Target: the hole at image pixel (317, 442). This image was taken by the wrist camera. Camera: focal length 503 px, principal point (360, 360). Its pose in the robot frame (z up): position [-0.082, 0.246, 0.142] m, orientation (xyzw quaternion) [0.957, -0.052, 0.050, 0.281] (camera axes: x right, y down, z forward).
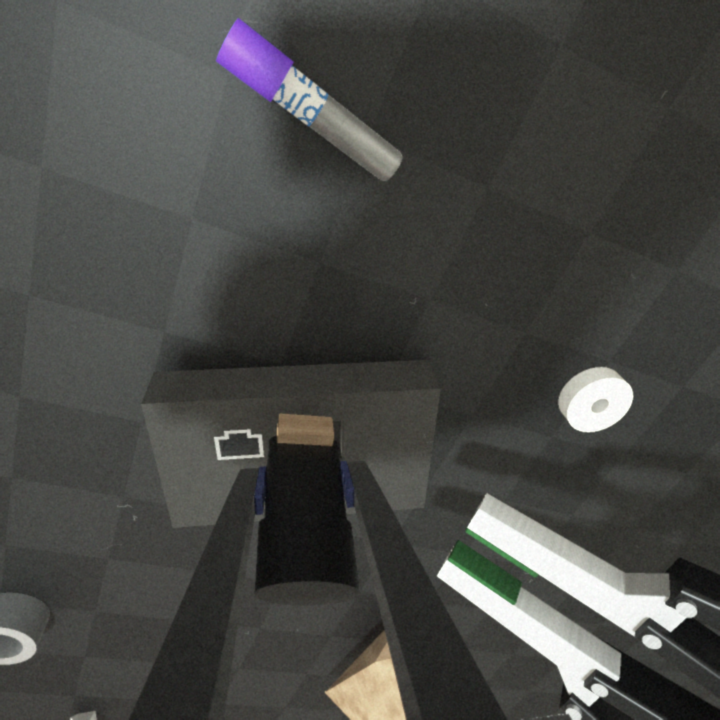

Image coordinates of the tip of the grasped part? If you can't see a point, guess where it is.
(302, 434)
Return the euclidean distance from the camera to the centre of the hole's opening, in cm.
16.7 cm
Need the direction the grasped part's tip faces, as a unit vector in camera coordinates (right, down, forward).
[-0.12, -0.55, 0.83]
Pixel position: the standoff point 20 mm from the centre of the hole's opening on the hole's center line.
(321, 488)
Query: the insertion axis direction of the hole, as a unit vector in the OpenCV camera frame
[-0.12, -0.53, 0.84]
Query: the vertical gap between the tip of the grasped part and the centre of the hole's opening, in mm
7.2 mm
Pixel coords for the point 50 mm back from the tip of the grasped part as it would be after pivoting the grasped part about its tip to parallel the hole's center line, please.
(308, 584)
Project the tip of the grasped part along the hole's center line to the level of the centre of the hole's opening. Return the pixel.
(301, 419)
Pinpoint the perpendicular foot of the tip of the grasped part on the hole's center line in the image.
(319, 457)
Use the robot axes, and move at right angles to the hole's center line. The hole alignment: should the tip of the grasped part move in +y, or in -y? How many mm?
-y, 10.4 mm
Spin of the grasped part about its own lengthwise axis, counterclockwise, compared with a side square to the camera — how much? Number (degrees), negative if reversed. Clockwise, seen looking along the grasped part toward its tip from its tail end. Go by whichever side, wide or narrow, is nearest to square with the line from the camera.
-9
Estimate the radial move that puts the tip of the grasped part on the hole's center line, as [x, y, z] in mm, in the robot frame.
[3.9, -10.4, 0.0]
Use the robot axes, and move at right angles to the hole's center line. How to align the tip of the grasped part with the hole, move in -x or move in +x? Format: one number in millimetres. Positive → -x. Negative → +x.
-3.9
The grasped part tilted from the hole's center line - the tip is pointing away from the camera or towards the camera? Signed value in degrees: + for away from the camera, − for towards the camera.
-1
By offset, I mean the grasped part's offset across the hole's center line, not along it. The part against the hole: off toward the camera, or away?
toward the camera
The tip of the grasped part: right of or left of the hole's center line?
left
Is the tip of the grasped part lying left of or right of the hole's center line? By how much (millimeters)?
left, 4.6 mm
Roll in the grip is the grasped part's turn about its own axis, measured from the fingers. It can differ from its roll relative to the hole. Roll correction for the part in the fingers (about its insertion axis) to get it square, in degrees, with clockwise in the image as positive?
-9°
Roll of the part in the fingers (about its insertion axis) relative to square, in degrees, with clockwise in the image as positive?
9°
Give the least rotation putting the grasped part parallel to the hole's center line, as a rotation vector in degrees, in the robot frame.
[-1, 0, 0]
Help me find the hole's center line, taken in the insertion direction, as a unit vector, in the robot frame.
[0.00, 0.00, -1.00]
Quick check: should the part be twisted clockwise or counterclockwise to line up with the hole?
counterclockwise
